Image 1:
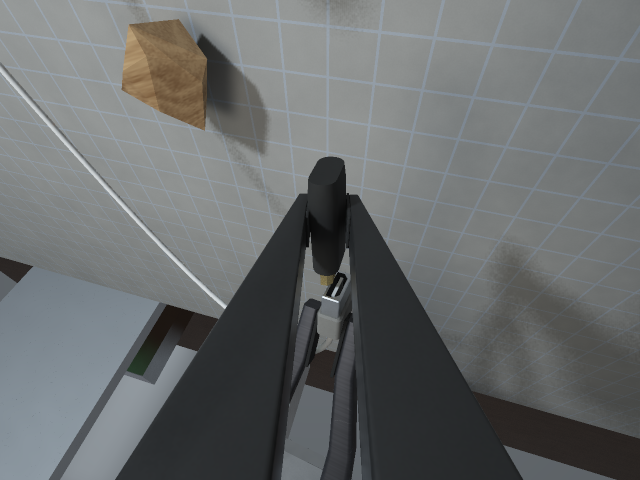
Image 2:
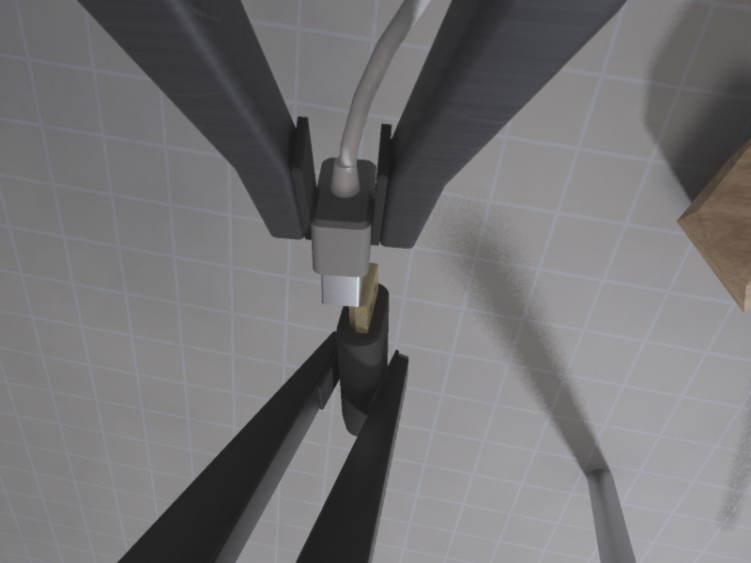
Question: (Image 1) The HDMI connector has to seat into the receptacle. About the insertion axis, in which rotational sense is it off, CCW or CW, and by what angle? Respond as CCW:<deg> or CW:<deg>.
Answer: CCW:7
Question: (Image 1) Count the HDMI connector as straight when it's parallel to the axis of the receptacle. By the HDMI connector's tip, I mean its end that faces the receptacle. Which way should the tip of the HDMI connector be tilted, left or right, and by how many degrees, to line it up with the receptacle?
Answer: Left, 4 degrees
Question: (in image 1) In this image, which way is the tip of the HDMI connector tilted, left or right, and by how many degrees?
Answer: Right, 4 degrees
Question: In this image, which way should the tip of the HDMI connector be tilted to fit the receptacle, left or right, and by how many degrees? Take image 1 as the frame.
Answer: Left, 4 degrees
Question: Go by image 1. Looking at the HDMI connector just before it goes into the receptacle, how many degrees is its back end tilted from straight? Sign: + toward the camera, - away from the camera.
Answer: +2°
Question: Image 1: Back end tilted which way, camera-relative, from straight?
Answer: Toward the camera.
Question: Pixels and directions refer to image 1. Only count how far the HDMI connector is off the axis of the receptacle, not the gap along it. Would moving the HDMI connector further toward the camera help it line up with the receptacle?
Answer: Yes
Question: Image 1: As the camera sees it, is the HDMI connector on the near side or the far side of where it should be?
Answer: the far side
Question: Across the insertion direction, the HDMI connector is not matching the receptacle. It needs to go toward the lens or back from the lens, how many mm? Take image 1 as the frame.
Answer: Toward the lens, 2.7 mm.
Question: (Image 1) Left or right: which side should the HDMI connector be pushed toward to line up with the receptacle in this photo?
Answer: right
